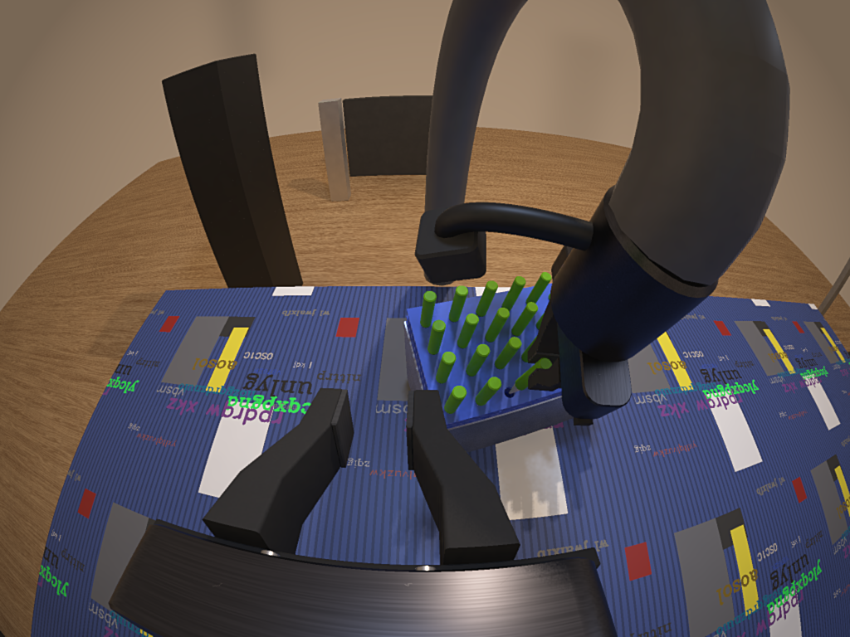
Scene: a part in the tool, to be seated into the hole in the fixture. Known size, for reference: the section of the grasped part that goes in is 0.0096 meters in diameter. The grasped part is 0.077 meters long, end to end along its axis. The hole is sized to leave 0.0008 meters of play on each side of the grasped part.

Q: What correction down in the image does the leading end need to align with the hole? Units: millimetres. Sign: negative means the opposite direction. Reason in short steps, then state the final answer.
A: Leading end at [509, 392], hole at [509, 392]
Gap along the axis ≈ 0.2 mm
Pushed straight in, it lands at [509, 393]
Its miss has a component of 0.6 px down in the image
Scale that way ≈ 0.99 px/mm
Offset = 0.6 / 0.99 = 0.6 mm
So: -0.6
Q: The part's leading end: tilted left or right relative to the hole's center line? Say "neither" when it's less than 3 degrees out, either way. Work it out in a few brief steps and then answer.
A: Leading end at [509, 392]
50 mm back along its center line: [531, 375]
If it were straight, that would be at [527, 375]
The difference has a component of 4.0 px right
At about 1.11 px/mm, that's 4.0 / 1.11 = 3.6 mm
Its back end leans asin(3.6 / 50) = 4° that way, so its leading end points left
So: Left
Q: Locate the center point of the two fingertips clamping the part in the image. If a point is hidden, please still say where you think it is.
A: [540, 371]
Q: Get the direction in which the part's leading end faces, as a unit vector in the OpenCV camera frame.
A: [-0.15, 0.47, 0.87]
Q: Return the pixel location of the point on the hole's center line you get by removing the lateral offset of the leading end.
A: [509, 392]
